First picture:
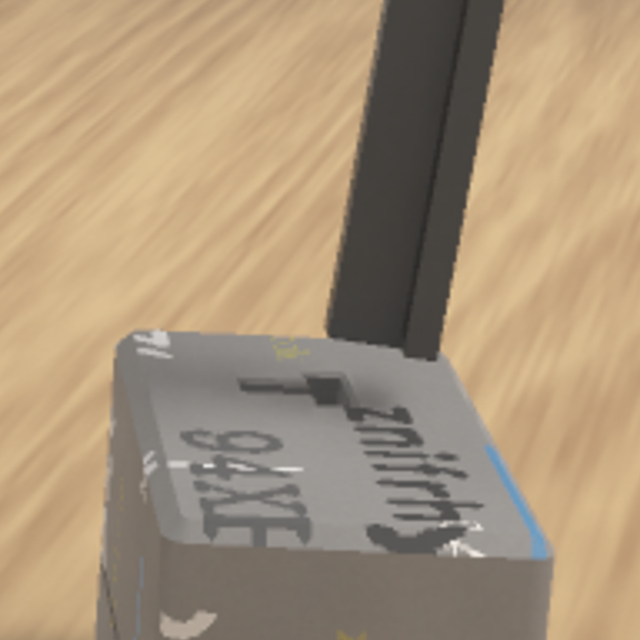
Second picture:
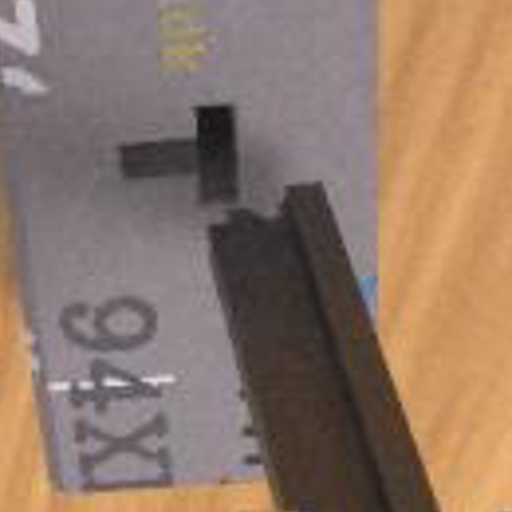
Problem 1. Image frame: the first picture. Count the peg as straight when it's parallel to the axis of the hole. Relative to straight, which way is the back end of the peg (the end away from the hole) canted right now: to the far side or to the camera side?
Far side

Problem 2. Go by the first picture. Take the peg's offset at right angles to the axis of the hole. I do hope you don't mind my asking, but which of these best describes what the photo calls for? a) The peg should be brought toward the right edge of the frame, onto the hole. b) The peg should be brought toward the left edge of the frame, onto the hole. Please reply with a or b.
b

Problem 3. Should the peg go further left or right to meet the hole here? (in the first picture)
left

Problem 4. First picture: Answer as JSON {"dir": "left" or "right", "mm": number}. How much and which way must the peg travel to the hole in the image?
{"dir": "left", "mm": 8}

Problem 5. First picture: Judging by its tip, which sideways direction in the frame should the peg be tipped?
Right

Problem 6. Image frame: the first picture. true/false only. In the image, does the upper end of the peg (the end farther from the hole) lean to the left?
false

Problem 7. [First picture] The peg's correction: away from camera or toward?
Away from the camera.

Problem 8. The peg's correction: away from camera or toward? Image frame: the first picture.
Away from the camera.
